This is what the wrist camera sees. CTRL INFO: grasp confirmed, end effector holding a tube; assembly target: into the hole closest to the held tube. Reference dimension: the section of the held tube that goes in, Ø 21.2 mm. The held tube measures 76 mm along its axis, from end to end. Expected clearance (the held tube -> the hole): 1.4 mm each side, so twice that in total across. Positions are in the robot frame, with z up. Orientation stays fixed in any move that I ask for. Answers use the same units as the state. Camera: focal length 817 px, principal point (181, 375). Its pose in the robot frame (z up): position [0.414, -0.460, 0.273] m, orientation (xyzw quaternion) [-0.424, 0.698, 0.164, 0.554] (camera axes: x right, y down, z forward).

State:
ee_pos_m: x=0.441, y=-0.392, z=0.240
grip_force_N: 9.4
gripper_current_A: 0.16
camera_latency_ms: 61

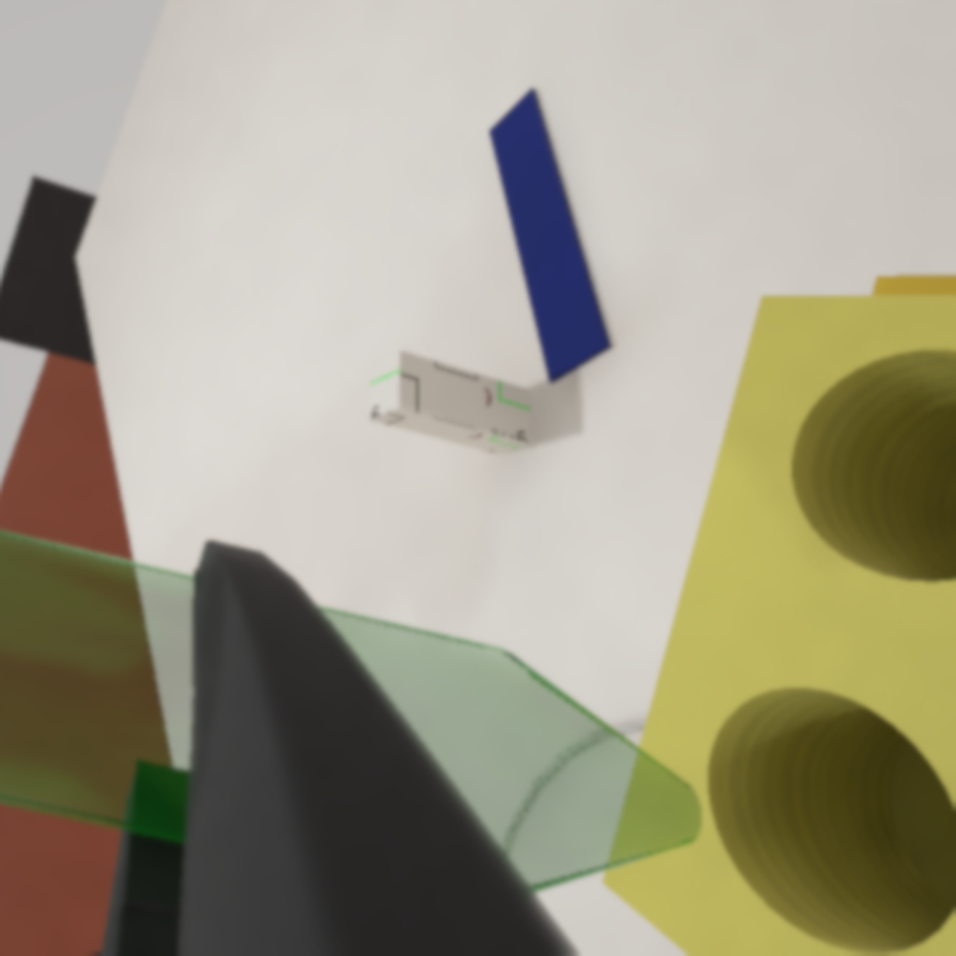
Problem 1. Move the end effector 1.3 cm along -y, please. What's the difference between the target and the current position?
x=0.000, y=-0.013, z=0.000
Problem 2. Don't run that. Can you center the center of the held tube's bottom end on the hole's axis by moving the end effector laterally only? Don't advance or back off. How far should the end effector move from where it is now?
x=0.002, y=0.001, z=0.000
